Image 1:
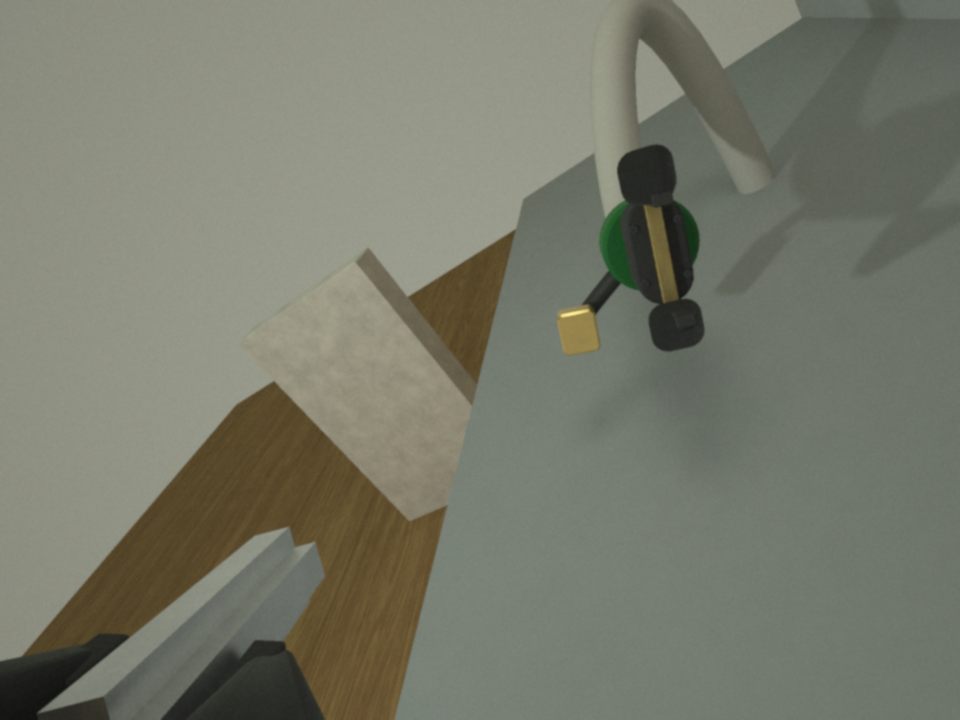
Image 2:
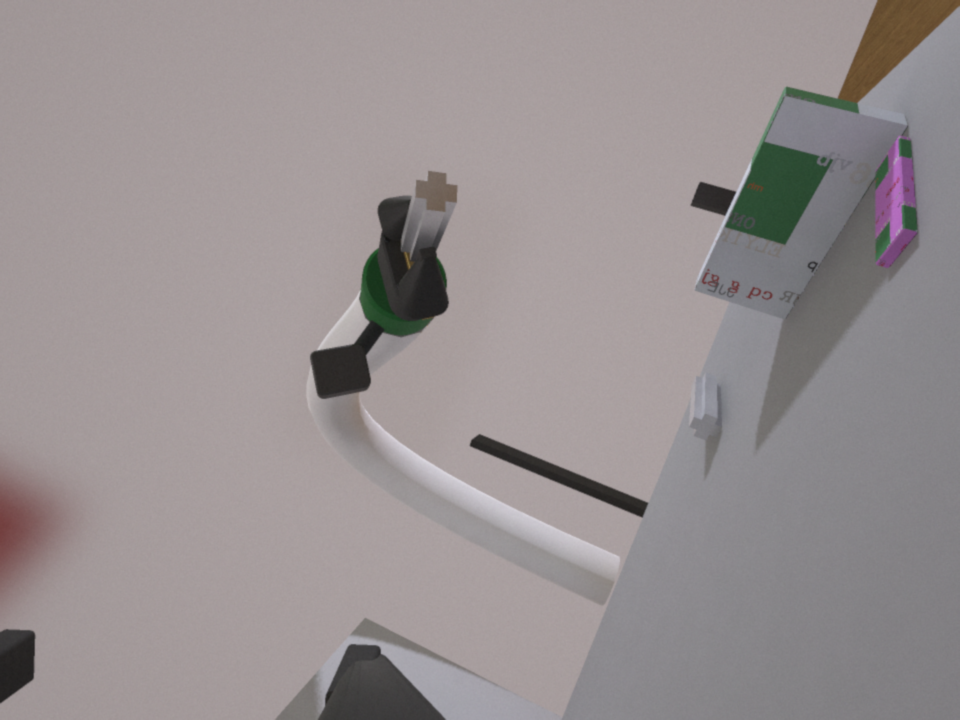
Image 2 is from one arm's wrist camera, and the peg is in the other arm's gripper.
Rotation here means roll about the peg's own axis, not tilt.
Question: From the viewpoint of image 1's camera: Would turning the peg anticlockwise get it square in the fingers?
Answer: No
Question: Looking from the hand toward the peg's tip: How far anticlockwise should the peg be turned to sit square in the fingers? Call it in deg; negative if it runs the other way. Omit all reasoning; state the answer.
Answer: -17.3
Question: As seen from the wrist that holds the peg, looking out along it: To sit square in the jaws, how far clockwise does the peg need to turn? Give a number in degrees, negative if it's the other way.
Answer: 17.3
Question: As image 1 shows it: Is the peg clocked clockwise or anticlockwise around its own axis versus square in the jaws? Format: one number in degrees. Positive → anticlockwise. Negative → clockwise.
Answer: 17.3
